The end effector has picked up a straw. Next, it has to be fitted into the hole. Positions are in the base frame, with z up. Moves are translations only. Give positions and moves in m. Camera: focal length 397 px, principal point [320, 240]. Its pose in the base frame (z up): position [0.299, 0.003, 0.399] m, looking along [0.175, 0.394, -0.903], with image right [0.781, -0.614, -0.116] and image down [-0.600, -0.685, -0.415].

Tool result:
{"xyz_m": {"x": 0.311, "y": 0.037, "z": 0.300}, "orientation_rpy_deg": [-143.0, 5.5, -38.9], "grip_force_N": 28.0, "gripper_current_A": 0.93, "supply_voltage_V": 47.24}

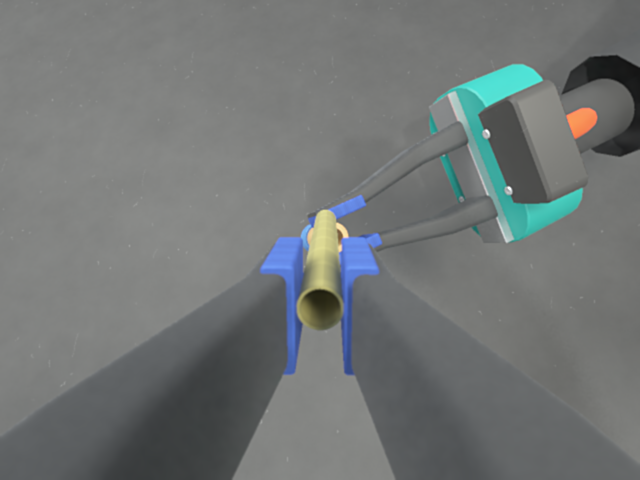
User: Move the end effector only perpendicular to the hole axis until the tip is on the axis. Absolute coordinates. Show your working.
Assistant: Now at {"x": 0.311, "y": 0.037, "z": 0.300}
Move by {"x": 0.000, "y": -0.009, "z": -0.006}
x: 0.311 + 0.000 = 0.311
y: 0.037 - 0.009 = 0.028
z: 0.300 - 0.006 = 0.294
So: {"x": 0.311, "y": 0.028, "z": 0.294}
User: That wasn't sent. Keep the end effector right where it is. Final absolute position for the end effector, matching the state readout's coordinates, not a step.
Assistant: {"x": 0.311, "y": 0.037, "z": 0.300}
